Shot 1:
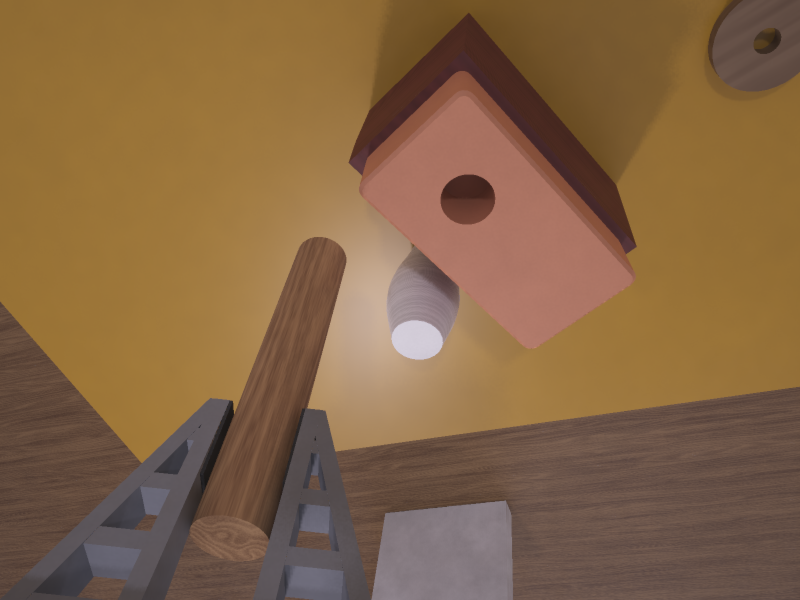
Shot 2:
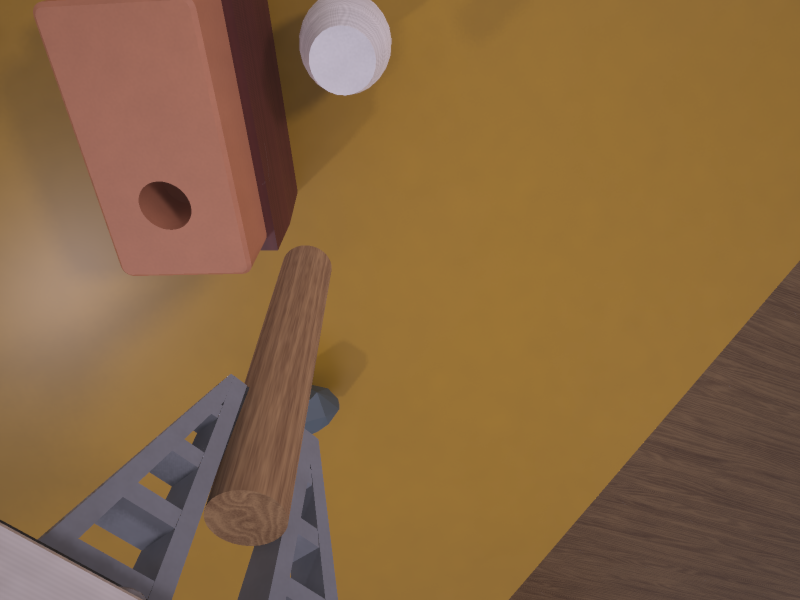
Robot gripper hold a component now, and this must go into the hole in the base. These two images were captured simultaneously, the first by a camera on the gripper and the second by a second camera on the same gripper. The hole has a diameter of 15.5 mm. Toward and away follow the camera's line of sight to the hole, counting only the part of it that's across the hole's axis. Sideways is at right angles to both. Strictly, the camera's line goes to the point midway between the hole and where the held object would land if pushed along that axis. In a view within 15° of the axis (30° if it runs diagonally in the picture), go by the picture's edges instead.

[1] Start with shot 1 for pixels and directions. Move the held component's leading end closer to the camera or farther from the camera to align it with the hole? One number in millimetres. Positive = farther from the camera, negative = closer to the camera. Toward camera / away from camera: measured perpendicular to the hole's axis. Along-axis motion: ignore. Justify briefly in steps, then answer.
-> Shot 1: tip at x=322, y=257, hole at x=467, y=200
Shot 2: tip at x=307, y=267, hole at x=165, y=206
Let g be the gap along the axis, d the offset away from shot 1's camera, and s the offset to the right in shot 1
s ≈ -39.2 mm
In shot 1 it looks 12.4 mm out along the axis: 0.42 g + 0.88 d + 0.24 s = 12.4
In shot 2 it looks -11.7 mm out along the axis: 0.56 g - 0.83 d - 0.06 s = -11.7
Solving: g = 6.8 mm, d = 21.5 mm
Answer: -21.5
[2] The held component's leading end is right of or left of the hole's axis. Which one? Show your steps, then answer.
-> Tip at x=322, y=257, hole at x=467, y=200
Gap along the axis ≈ 6.7 mm
Pushed straight in, it lands at x=325, y=246
Its miss has a component of 134.2 px left
Scale that way ≈ 3.42 px/mm
Offset = 134.2 / 3.42 = 39.2 mm
Answer: Left
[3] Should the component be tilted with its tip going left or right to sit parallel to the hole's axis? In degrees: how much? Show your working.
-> Tip at x=322, y=257
50 mm back along its center line: x=282, y=378
If it were straight, that would be at x=286, y=367
The difference has a component of 4.0 px left
At about 4.42 px/mm, that's 4.0 / 4.42 = 0.9 mm
Its back end leans asin(0.9 / 50) = 1° that way, so its tip points right
Answer: 1° left
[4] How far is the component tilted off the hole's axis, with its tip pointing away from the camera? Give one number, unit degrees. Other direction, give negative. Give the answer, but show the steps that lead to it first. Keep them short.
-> If it were straight, the component would be seen about 31° from end-on
It's seen about 36° from end-on
Its back end leans 36 - 31 = 5° farther from the camera, so its tip points closer to the camera
Answer: -5
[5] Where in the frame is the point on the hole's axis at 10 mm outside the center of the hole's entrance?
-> x=469, y=215
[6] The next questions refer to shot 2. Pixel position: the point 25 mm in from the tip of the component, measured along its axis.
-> x=296, y=313
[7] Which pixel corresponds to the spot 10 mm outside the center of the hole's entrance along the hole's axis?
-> x=151, y=221
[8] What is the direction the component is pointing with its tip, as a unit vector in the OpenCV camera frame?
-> [-0.01, -0.52, 0.85]
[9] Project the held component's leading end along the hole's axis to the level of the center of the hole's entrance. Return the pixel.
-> x=311, y=256
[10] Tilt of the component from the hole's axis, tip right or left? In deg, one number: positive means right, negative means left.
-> -2
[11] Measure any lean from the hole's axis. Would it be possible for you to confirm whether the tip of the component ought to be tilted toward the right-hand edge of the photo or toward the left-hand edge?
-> It ought to be tilted toward the right-hand edge.
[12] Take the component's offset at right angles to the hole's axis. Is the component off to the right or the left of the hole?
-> It's off to the right.
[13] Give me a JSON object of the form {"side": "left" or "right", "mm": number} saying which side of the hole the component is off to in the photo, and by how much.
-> {"side": "right", "mm": 43.5}
